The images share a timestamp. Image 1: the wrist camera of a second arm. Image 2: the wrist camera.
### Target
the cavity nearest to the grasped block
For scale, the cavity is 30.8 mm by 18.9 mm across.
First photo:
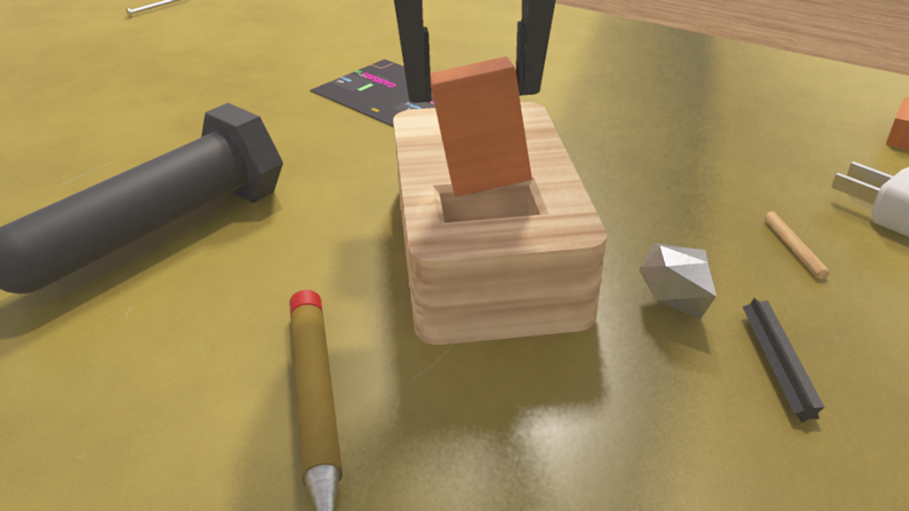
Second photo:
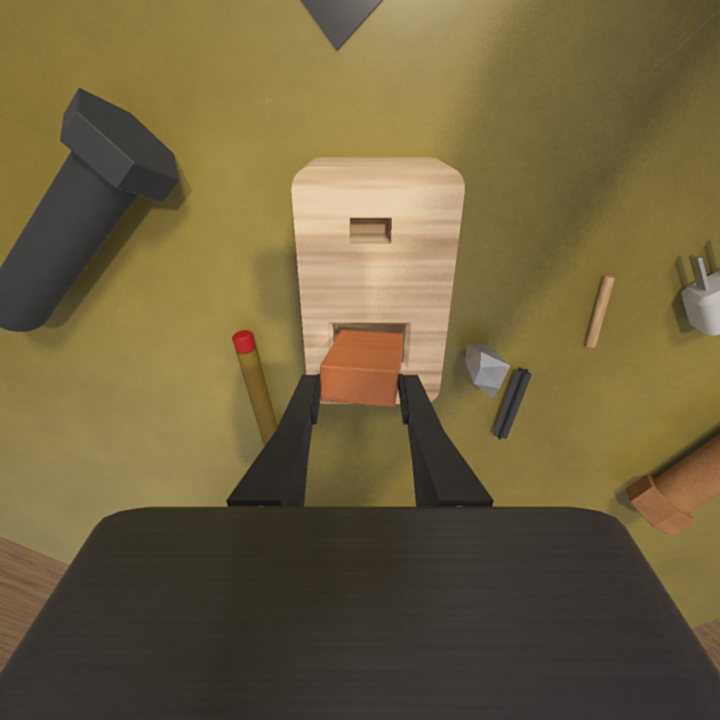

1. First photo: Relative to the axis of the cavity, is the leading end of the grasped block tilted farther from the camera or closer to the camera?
Closer

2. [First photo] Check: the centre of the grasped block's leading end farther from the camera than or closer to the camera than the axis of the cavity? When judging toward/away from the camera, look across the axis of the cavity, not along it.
Farther

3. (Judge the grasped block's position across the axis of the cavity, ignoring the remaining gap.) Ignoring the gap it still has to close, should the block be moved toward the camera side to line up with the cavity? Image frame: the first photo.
Yes

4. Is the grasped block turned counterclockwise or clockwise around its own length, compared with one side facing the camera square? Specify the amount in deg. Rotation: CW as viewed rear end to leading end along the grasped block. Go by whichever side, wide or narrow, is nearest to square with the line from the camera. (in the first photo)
4° counterclockwise

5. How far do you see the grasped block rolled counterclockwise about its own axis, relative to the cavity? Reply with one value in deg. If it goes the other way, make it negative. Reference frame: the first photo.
0

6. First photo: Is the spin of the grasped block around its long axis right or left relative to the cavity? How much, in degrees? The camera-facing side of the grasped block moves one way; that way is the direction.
0°
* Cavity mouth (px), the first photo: (488, 199)
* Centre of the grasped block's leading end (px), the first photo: (490, 180)
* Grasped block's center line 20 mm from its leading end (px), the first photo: (479, 123)
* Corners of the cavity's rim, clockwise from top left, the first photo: (438, 187), (529, 180), (541, 211), (445, 219)
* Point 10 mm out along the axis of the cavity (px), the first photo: (489, 172)
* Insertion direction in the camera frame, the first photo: [0.02, 0.80, 0.60]
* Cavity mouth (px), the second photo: (369, 346)
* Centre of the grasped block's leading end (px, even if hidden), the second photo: (371, 346)
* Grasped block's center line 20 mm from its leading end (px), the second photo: (364, 366)
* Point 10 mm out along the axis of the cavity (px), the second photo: (369, 358)
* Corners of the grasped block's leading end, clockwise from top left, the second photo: (342, 330), (402, 334), (400, 362), (342, 358)
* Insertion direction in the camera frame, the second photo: [0.00, -0.52, 0.86]
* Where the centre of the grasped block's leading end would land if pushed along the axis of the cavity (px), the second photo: (371, 340)
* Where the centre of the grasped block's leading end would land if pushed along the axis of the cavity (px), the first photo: (490, 194)
